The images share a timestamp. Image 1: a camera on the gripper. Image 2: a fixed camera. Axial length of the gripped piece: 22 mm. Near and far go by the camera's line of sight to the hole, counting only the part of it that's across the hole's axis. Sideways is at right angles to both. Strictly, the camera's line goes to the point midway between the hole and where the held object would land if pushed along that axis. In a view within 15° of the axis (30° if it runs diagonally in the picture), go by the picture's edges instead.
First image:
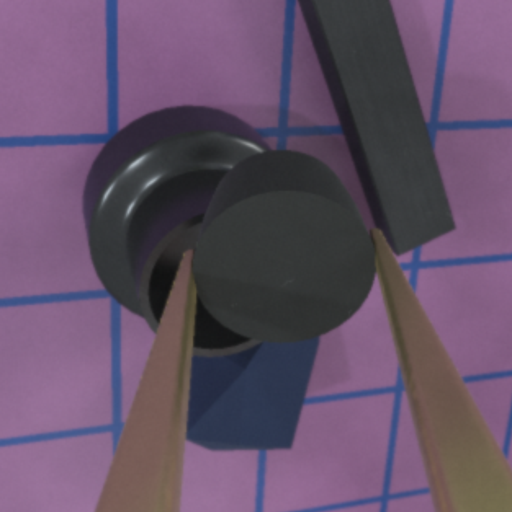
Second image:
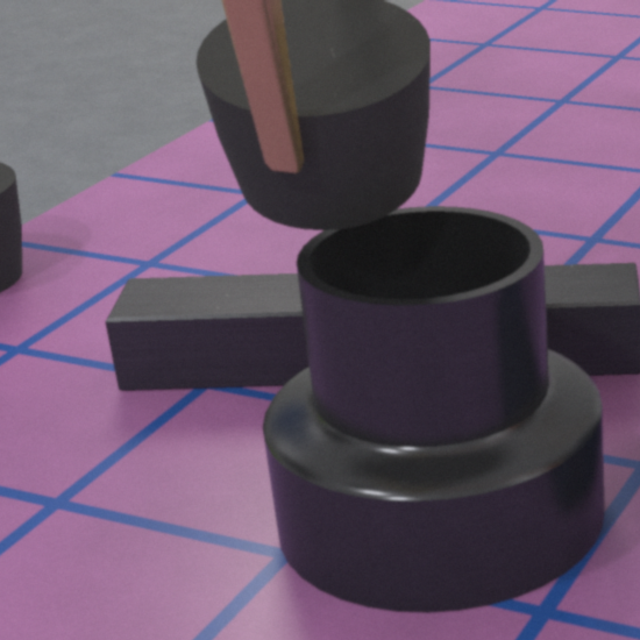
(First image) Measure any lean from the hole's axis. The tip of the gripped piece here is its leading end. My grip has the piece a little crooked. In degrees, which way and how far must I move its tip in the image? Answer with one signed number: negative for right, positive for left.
14.8°

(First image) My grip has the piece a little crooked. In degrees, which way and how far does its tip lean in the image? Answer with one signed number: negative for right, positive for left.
-14.8°

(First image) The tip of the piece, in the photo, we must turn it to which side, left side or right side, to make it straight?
left

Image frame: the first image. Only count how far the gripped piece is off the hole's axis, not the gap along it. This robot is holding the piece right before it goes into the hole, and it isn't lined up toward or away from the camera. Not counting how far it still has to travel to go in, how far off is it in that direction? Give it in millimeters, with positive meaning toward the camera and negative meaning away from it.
+13.3 mm

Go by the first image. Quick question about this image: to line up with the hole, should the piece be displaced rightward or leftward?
It should be displaced leftward.

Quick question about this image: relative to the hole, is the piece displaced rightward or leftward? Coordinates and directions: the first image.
It's displaced rightward.
